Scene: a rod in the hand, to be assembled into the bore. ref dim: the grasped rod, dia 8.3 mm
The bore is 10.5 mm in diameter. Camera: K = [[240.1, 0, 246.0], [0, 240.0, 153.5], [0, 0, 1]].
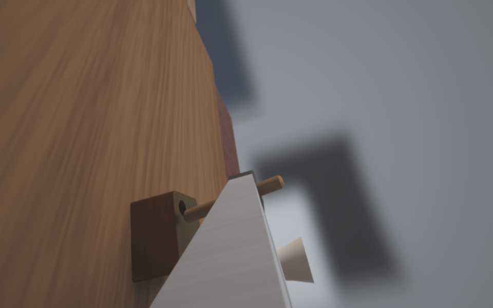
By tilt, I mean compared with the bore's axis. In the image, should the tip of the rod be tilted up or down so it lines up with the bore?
up
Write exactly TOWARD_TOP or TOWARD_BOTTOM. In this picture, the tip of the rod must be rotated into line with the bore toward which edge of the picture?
TOWARD_TOP
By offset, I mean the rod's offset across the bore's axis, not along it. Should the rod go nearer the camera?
No
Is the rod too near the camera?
Yes
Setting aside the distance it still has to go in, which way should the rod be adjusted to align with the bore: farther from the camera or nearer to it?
Farther
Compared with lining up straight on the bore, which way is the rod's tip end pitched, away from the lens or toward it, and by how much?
Away from the lens, 3°
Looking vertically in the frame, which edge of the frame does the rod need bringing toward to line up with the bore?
The top edge
